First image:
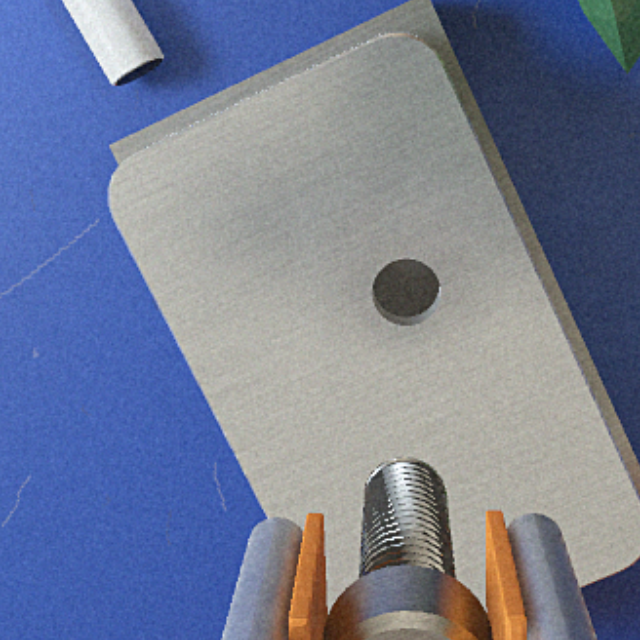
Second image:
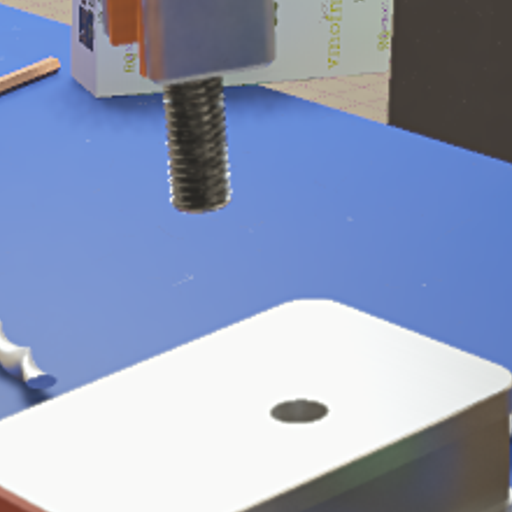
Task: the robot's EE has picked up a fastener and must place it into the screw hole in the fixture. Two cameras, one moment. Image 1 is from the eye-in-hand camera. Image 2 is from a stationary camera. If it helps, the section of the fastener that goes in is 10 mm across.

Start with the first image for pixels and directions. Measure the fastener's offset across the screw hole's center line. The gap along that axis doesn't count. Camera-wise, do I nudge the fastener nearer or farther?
nearer

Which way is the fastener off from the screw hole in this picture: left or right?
left
